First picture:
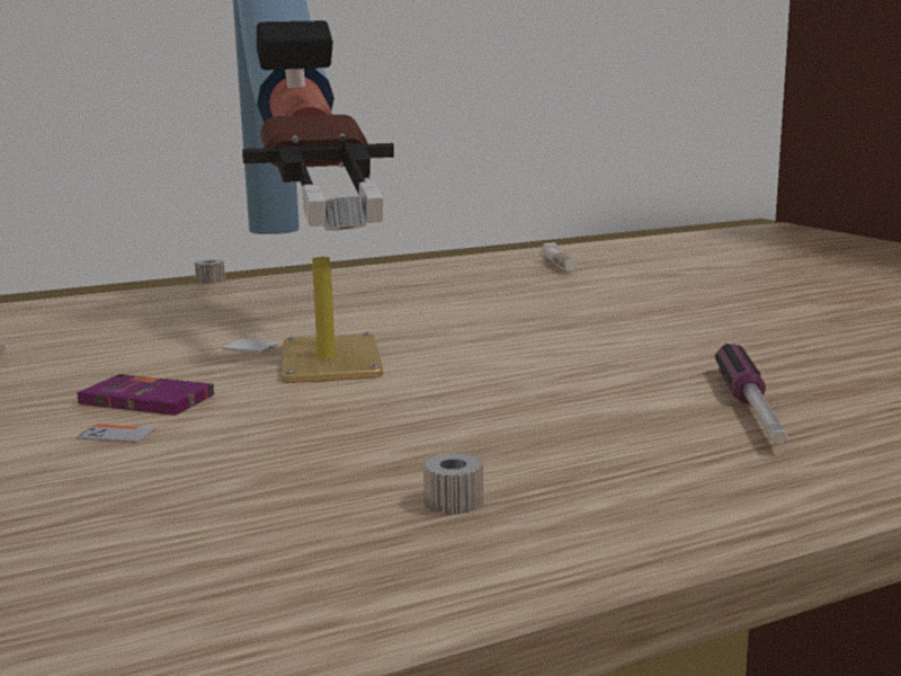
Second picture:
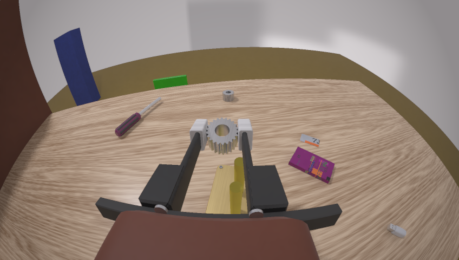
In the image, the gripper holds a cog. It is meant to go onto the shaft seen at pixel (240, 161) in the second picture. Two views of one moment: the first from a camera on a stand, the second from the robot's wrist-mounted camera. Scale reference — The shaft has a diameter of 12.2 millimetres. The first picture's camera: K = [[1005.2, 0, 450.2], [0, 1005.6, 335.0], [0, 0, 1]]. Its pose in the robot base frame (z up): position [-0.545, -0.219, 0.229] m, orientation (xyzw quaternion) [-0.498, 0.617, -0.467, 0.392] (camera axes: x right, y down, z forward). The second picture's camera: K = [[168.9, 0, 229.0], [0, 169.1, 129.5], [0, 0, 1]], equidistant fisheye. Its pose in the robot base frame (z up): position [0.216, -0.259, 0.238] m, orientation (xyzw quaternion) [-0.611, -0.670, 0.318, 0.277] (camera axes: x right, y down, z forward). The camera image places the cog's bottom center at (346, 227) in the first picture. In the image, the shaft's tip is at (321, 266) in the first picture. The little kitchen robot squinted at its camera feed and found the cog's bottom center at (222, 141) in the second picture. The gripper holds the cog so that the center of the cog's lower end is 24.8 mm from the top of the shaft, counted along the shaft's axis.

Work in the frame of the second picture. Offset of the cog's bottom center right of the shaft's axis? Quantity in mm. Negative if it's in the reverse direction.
-16.6
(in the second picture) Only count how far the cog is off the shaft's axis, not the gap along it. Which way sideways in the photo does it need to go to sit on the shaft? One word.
right
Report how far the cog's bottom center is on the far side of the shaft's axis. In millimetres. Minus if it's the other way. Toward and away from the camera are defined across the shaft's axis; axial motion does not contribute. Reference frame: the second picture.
3.8
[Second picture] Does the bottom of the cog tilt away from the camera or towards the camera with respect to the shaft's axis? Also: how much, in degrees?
15° away
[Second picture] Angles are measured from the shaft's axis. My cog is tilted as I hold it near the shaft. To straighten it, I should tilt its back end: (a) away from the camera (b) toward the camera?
a
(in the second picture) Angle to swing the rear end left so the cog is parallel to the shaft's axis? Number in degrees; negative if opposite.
2
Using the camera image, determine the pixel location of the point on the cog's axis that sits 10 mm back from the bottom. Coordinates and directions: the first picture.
(344, 212)
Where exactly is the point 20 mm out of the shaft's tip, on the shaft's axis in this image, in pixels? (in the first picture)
(320, 236)
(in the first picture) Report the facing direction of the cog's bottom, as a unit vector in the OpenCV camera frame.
[0.12, 0.99, 0.01]
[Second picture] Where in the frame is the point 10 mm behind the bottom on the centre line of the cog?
(222, 135)
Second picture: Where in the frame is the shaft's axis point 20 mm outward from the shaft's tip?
(240, 147)
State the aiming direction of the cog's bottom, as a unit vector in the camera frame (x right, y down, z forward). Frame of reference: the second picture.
[-0.01, 0.57, 0.82]
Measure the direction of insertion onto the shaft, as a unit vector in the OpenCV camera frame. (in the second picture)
[0.02, 0.76, 0.64]
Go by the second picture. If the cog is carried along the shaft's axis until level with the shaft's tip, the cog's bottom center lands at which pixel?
(223, 158)
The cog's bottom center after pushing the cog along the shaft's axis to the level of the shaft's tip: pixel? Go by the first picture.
(347, 265)
